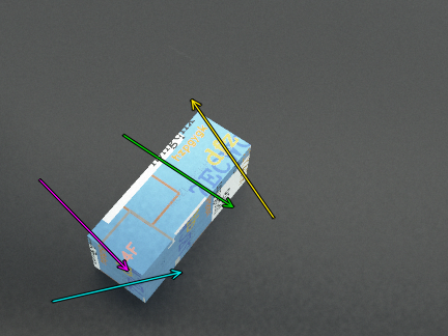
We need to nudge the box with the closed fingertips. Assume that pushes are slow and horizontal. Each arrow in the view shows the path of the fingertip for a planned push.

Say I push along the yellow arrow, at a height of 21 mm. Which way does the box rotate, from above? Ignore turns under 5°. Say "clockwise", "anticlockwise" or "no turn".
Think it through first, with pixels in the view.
The push goes from (273, 217) to (192, 100).
In the view, it goes mostly up.
The center of mass is at (172, 206). Projected to the push's height, it's at (171, 195).
The push's line passes right of the center of mass.
Pushing up, right of the center of mass, turns it counterclockwise.
Answer: anticlockwise
